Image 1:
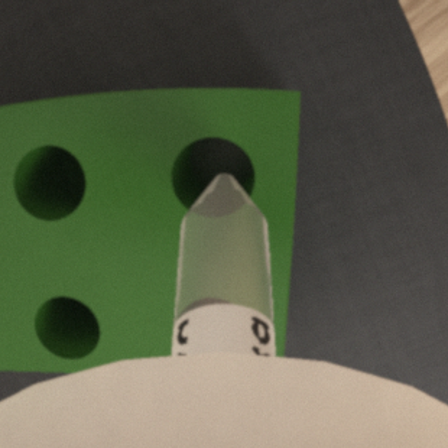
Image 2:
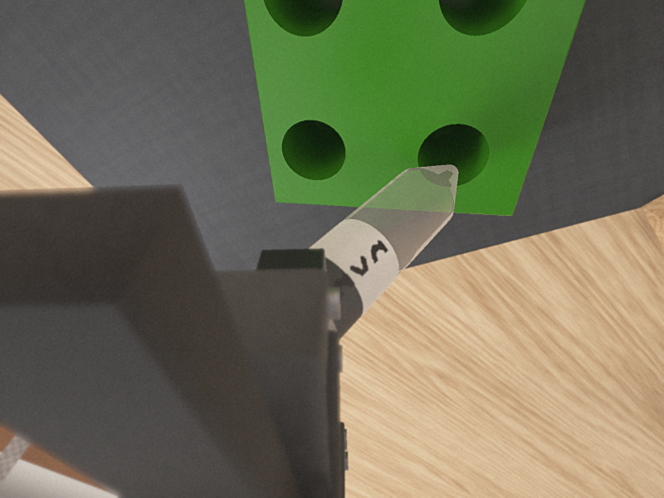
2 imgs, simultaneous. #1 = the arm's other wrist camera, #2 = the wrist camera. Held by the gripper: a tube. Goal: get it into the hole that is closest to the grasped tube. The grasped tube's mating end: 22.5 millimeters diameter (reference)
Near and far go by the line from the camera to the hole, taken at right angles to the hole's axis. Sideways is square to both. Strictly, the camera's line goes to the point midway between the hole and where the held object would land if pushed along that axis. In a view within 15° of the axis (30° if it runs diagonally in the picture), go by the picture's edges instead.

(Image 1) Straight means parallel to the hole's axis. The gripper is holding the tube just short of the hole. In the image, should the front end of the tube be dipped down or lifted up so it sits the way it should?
down
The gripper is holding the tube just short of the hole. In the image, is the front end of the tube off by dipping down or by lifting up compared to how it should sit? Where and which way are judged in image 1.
up
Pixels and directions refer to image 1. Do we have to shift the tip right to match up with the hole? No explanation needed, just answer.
No
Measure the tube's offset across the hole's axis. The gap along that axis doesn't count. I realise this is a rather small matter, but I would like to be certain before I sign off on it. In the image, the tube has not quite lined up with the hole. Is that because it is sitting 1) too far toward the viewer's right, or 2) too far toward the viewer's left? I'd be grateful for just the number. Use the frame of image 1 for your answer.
1
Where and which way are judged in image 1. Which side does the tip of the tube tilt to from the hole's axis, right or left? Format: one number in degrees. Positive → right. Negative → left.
-2.6
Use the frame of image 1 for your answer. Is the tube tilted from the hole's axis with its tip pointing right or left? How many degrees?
Left, 2.6 degrees
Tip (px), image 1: x=224, y=180
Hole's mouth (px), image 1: x=212, y=177
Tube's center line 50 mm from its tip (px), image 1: x=223, y=323
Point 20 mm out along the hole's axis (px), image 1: x=206, y=188
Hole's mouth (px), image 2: x=452, y=157
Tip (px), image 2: x=451, y=171
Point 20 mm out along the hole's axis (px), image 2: x=457, y=185
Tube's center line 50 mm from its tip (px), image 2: x=370, y=248
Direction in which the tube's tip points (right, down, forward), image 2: [0.64, -0.55, 0.54]
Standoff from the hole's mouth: 0.42 cm
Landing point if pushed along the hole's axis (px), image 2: x=450, y=166
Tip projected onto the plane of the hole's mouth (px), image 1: x=225, y=178
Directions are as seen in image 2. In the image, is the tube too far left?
Yes
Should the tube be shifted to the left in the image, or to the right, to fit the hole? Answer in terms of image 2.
It should be shifted to the right.
